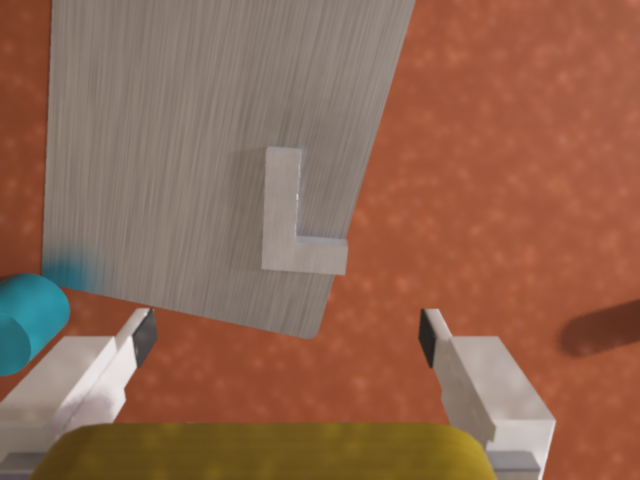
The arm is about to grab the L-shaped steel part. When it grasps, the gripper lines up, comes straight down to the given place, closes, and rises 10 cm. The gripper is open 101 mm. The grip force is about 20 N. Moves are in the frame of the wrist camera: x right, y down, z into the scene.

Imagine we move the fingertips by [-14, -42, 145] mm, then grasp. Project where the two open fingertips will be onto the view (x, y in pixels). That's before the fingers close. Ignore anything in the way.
[211, 226] and [354, 226]

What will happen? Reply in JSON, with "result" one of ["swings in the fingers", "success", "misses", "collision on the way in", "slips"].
{"result": "success"}
